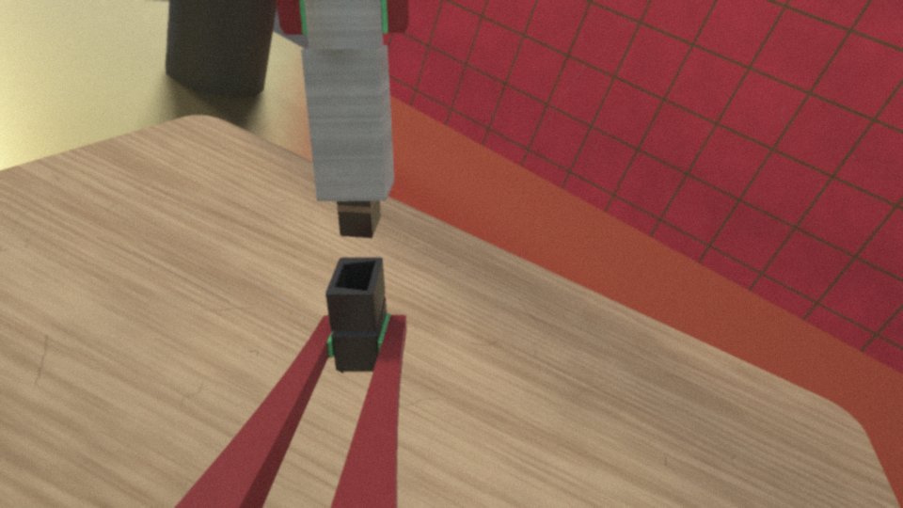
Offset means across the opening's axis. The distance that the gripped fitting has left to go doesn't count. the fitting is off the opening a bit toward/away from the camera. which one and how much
toward, 1 mm

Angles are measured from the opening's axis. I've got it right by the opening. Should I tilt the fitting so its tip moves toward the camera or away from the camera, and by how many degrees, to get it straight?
Tip away from the camera, 6°

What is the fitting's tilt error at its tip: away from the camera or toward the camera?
The tip is off by 6° toward the camera.

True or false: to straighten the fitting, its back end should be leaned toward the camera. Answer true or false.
true

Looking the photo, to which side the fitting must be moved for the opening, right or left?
Left

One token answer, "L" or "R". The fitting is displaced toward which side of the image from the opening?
R

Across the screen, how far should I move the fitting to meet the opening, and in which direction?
2 mm to the left
